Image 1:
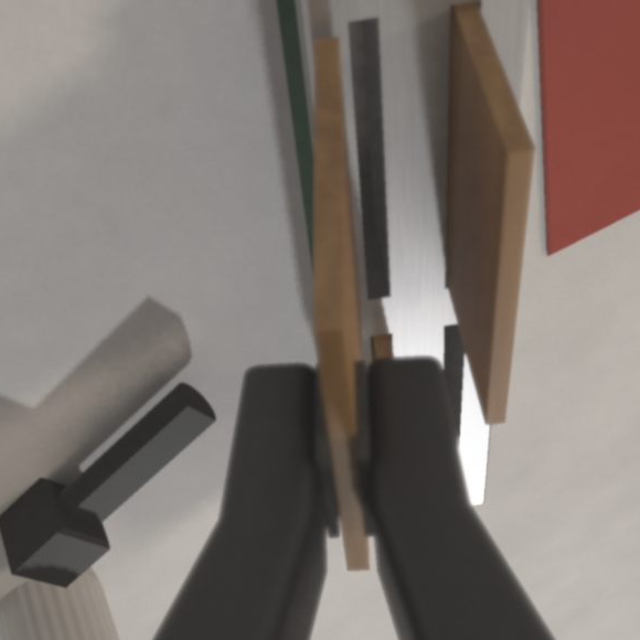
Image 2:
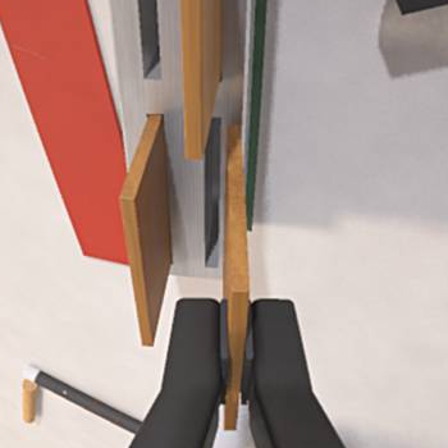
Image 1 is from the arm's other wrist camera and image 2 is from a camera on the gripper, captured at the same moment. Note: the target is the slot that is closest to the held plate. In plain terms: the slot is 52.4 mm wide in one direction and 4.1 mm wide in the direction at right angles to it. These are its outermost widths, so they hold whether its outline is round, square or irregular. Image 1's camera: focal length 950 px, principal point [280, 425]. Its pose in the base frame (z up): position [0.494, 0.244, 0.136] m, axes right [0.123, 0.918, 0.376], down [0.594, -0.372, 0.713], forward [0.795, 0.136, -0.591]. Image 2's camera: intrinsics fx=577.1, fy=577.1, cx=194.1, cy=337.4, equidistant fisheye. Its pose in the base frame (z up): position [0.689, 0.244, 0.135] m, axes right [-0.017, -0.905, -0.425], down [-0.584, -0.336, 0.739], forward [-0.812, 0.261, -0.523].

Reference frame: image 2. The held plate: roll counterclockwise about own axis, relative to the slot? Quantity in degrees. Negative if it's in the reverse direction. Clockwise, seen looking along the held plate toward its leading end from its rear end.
0

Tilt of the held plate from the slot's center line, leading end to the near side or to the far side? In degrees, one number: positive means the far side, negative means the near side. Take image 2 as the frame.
1

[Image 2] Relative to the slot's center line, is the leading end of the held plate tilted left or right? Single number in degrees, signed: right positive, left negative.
-6

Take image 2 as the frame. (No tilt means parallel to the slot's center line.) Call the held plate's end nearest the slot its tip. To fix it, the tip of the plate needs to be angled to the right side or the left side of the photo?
It needs to be angled to the right side.

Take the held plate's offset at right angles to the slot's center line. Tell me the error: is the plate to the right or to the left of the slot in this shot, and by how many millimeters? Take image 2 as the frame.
To the right, 5.1 millimeters

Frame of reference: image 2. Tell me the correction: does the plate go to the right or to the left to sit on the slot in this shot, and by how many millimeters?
To the left, 5.1 millimeters
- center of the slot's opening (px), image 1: [372, 178]
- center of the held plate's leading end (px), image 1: [340, 191]
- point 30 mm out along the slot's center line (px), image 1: [404, 320]
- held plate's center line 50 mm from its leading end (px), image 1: [346, 464]
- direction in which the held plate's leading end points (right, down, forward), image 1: [0.02, -0.81, 0.59]
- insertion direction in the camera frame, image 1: [-0.08, -0.79, 0.60]
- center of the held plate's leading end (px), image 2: [230, 207]
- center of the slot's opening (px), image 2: [212, 200]
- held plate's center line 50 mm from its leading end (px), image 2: [234, 369]
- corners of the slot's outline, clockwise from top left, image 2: [203, 116], [221, 117], [218, 268], [204, 267]
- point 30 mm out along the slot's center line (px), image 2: [197, 285]
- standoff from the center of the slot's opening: 1.9 mm
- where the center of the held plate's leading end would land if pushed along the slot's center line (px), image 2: [231, 202]
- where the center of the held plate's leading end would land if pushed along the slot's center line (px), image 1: [339, 183]
